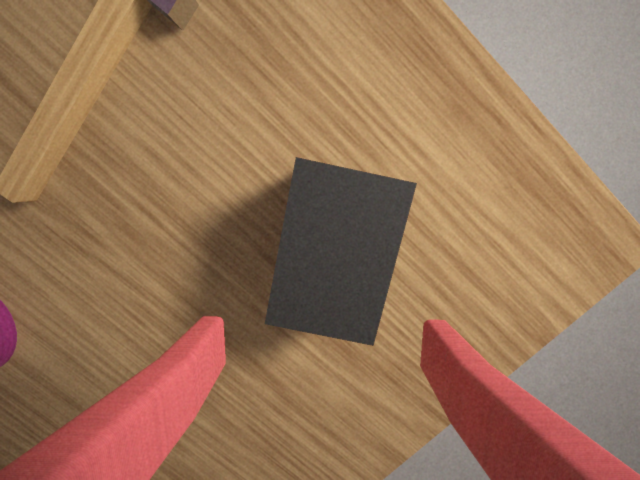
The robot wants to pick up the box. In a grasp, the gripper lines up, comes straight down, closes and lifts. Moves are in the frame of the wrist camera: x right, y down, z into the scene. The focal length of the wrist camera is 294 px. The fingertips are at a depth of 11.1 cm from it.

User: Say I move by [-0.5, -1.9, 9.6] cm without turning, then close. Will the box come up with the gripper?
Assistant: No.

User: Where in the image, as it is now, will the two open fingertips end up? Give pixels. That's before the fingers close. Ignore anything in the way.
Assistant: [261, 267] and [366, 268]

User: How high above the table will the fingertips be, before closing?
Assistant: 3.6 cm

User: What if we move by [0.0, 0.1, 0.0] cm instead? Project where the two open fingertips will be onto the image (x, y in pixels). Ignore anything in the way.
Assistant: [224, 344] and [421, 347]

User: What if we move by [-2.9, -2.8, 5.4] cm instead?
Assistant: [203, 258] and [335, 259]

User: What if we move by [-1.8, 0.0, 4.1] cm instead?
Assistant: [216, 314] and [359, 316]

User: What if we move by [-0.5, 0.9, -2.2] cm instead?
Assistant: [183, 396] and [430, 401]
